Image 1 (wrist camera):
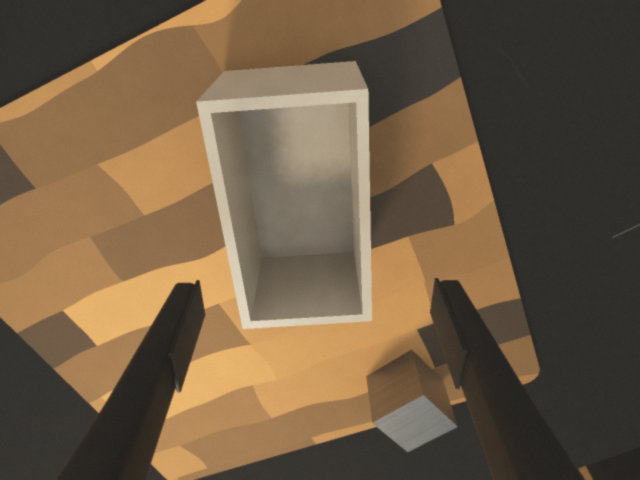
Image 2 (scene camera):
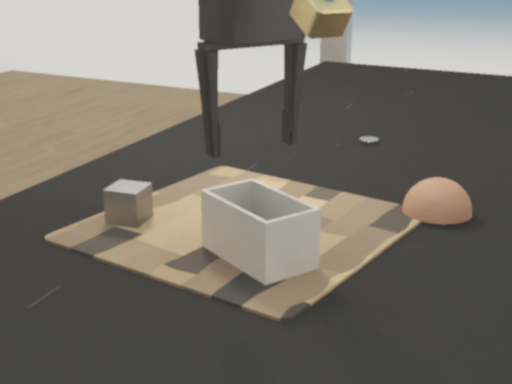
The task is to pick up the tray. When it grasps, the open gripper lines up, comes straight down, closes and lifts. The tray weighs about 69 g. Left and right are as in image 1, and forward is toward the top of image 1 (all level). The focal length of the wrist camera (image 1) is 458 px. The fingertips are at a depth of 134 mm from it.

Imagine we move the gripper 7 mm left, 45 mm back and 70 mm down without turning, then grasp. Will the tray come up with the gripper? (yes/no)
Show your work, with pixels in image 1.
Open fingertips: (230, 283) and (371, 281)
Their height above the table: 30 mm
Way in: clear.
The fingers overlap it by 24 mm from their tips.
Width at the pads: 56 mm
Once gripped, the pads press on it head-on.
Weight: about 69 g
Center of mass: (298, 192), 46 mm horizontally from the middle of where it's gripped
The pads can hold that.
Answer: yes
